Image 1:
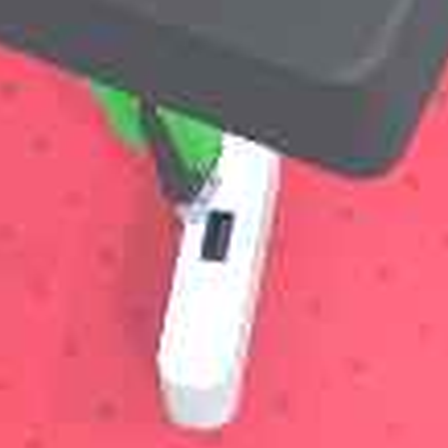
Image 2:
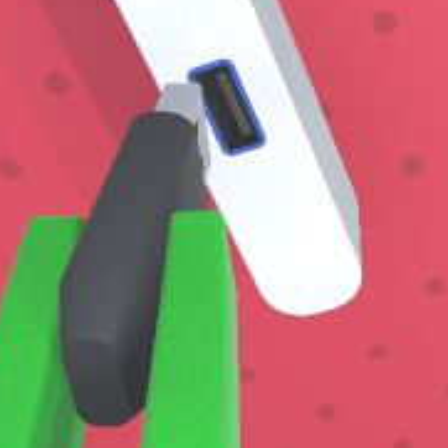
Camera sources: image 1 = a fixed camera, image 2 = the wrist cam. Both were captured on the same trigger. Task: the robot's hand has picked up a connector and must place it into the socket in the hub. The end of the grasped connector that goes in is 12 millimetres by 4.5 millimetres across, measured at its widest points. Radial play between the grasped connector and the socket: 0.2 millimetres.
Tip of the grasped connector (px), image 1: (202, 202)
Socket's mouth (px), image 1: (217, 235)
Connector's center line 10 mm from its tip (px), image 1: (195, 177)
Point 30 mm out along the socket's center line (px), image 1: (209, 159)
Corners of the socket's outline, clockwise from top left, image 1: (211, 211), (233, 213), (223, 261), (201, 258)
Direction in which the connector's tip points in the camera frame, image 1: [0.15, 0.45, 0.88]
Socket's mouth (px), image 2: (227, 108)
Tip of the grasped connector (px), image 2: (189, 123)
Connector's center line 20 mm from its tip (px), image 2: (157, 213)
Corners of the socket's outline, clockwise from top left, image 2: (192, 74), (226, 63), (261, 141), (228, 152)
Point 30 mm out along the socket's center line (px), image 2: (208, 229)
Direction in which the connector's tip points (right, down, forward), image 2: [0.01, -0.62, 0.79]
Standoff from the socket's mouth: 8.0 mm
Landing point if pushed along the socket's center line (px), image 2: (195, 95)
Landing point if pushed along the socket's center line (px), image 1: (204, 222)

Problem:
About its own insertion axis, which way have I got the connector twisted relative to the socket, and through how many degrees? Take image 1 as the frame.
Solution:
Clockwise, through 17 degrees.

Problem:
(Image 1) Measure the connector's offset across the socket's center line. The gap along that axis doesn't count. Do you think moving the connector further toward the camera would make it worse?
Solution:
No

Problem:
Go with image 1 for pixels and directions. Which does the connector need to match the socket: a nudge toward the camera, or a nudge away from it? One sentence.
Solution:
It needs a nudge toward the camera.
